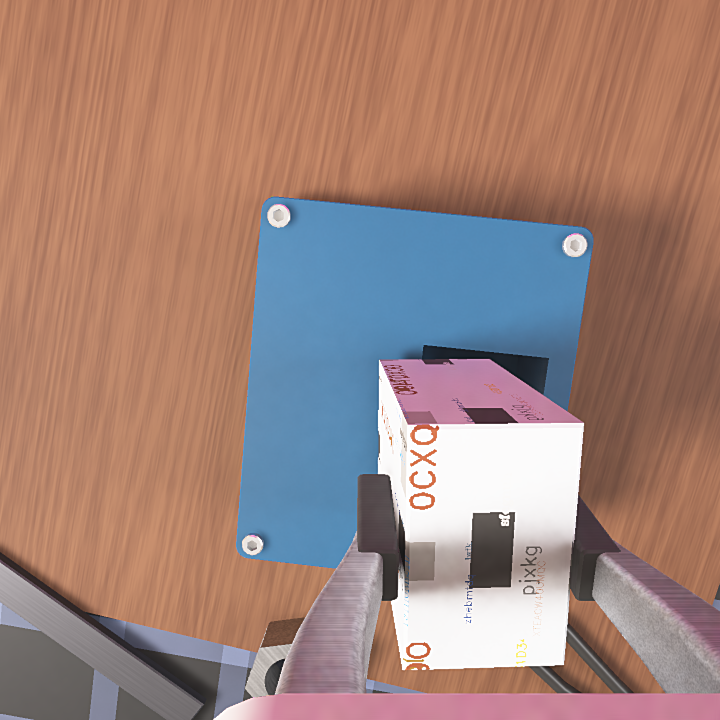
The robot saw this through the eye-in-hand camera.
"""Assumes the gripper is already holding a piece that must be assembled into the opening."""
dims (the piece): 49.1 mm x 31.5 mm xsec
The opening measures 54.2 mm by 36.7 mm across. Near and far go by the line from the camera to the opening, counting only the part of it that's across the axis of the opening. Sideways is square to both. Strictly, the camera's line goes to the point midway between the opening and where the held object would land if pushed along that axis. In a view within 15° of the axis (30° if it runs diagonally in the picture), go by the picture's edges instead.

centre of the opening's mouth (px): (474, 441)
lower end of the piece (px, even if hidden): (431, 440)
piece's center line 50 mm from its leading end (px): (474, 521)
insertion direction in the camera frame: [0.04, -0.13, 0.99]
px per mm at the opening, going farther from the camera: 3.3
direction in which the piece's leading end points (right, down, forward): [-0.05, -0.19, 0.98]
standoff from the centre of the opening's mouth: 3.0 mm
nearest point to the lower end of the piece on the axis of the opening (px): (475, 443)
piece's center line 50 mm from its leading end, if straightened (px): (452, 507)
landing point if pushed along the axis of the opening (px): (430, 438)
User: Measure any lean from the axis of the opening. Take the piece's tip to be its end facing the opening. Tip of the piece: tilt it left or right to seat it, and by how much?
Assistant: Right by 3°
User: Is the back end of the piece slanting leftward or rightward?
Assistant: It slants rightward.
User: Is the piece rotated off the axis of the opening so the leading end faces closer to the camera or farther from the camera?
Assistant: closer
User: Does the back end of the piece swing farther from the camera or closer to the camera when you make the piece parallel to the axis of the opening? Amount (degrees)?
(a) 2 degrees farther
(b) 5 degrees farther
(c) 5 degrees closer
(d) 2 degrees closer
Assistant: c
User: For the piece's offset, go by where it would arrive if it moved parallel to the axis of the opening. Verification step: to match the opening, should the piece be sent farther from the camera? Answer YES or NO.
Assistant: YES
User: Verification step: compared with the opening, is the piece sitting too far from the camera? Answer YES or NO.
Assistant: NO
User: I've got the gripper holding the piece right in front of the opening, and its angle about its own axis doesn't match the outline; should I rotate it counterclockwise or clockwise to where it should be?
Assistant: Rotate it 6° clockwise.
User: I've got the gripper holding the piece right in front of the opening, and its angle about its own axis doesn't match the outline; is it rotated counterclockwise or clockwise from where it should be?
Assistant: It's rotated 6° counterclockwise from where it should be.
